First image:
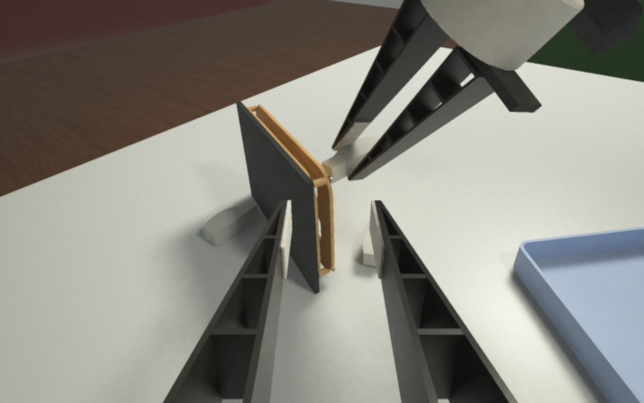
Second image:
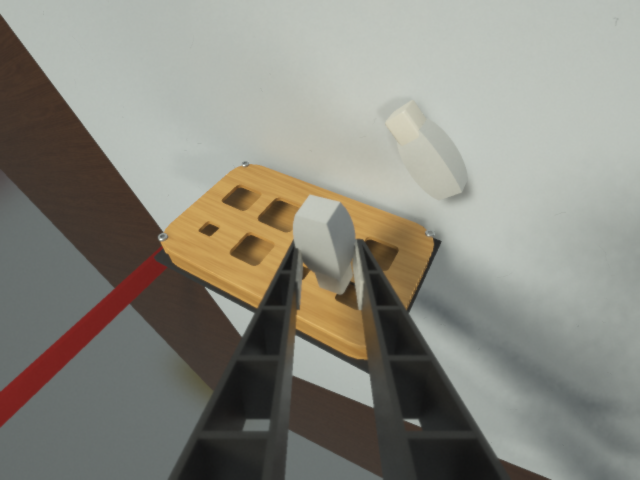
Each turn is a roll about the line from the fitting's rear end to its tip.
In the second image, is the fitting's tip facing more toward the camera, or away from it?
away
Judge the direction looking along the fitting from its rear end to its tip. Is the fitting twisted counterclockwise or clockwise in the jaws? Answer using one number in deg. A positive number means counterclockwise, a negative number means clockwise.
-28
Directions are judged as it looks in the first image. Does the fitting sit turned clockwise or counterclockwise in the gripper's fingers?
counterclockwise
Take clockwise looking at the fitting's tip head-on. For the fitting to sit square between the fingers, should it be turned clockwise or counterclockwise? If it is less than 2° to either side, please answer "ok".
clockwise
